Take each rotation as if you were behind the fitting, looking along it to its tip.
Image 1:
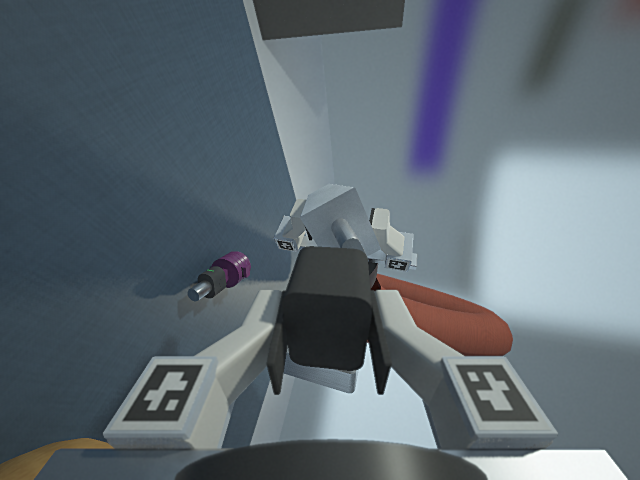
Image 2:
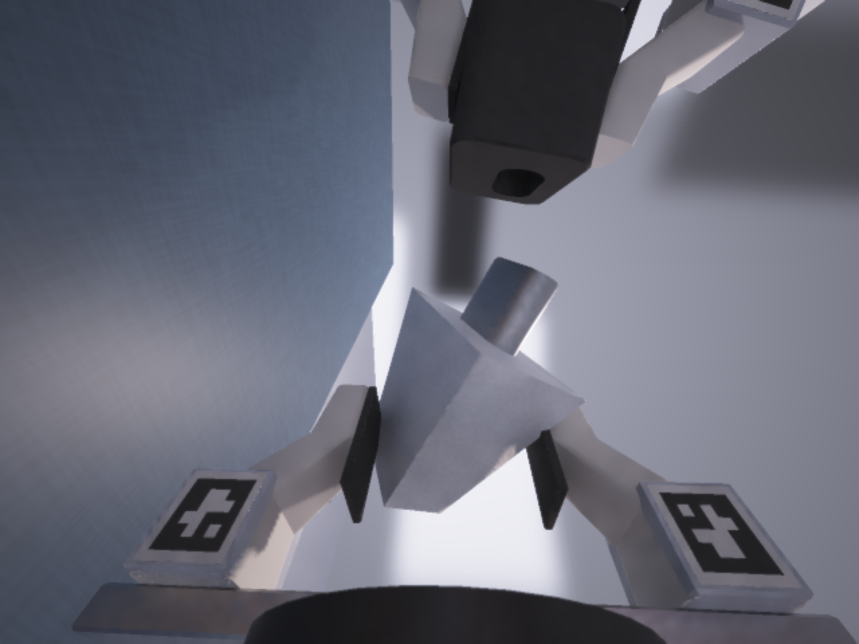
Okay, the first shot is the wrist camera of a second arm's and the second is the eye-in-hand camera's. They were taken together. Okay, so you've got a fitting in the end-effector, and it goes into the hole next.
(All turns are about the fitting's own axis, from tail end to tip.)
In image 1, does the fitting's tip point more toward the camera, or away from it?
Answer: toward
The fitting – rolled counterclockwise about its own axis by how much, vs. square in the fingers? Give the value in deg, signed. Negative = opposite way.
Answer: -25.6
